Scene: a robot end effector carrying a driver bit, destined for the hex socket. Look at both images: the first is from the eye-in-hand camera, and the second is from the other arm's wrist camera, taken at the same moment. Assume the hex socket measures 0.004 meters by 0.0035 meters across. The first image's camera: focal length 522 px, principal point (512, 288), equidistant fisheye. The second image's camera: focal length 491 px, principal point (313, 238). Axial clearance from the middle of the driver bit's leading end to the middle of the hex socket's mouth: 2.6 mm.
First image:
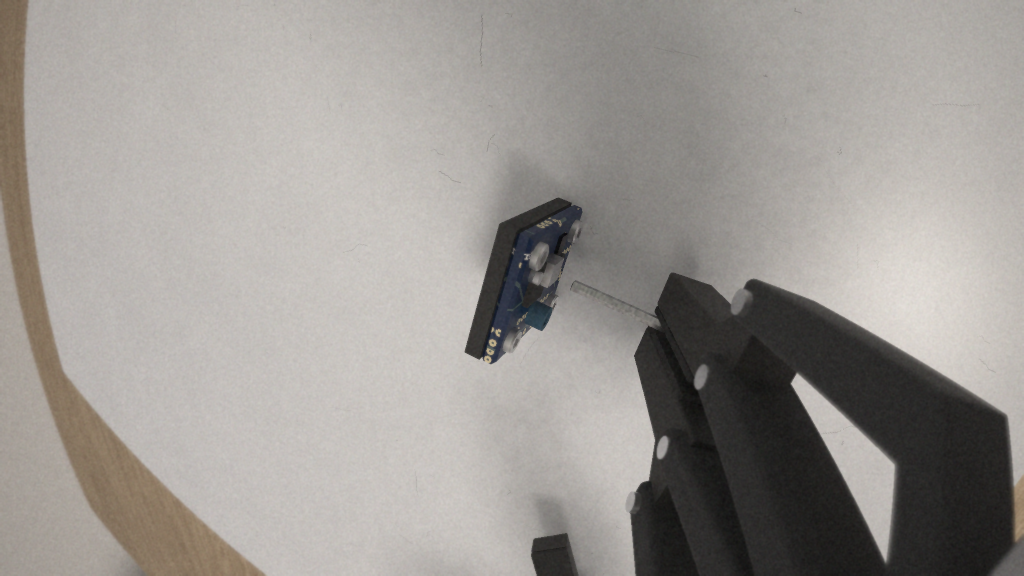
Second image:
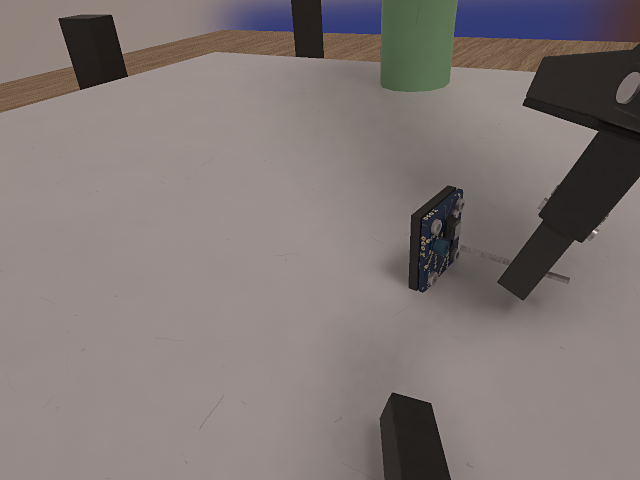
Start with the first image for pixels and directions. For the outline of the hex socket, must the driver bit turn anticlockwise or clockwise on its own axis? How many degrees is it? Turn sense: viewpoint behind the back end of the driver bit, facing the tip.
Unclear from this view: probably between 24 degrees clockwise and 10 degrees anticlockwise. I'd look again from closer, or from another side.
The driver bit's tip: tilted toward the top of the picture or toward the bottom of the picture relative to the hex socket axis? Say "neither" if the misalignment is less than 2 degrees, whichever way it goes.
neither
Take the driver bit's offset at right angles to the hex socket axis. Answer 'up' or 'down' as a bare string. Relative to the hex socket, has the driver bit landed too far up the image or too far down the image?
up
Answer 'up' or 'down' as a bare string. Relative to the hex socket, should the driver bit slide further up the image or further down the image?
down
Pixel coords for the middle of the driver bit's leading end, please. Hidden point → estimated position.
(572, 285)
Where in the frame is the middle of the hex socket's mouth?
(546, 319)
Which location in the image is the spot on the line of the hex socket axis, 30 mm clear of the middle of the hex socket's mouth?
(651, 368)
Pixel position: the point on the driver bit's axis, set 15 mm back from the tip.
(625, 308)
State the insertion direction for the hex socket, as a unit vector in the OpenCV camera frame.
[-0.87, -0.40, 0.28]
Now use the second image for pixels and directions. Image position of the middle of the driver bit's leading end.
(461, 247)
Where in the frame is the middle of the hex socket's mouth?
(446, 249)
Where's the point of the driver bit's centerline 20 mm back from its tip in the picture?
(504, 261)
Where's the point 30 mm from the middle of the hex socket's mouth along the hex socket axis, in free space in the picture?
(514, 270)
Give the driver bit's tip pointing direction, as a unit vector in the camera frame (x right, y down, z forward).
[-0.78, -0.28, 0.57]
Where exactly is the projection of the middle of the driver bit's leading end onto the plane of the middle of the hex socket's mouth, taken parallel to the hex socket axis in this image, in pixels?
(455, 246)
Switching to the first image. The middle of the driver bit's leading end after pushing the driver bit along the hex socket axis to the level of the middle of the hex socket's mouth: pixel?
(563, 280)
